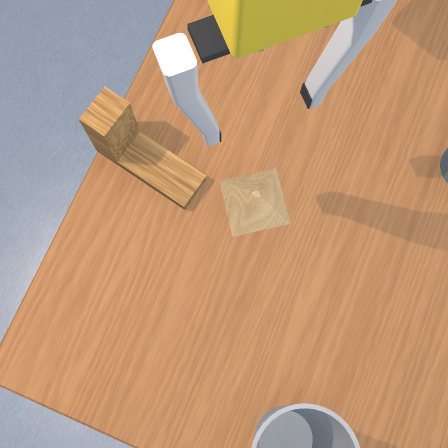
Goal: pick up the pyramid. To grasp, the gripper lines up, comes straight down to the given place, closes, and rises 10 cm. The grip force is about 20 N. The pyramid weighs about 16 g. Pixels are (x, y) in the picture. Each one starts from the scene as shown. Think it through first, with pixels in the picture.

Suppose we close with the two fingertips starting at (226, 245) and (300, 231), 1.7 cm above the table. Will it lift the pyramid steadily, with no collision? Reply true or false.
Way in: clear.
Between the pads: nothing. They close 1.9 cm to the side of it.
Answer: false

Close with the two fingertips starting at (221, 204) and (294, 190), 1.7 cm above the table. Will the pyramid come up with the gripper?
Way in: clear.
The fingers overlap it by 0.9 cm from their tips.
They meet a corner or a slope.
That's too steep for friction to hold.
Answer: No.
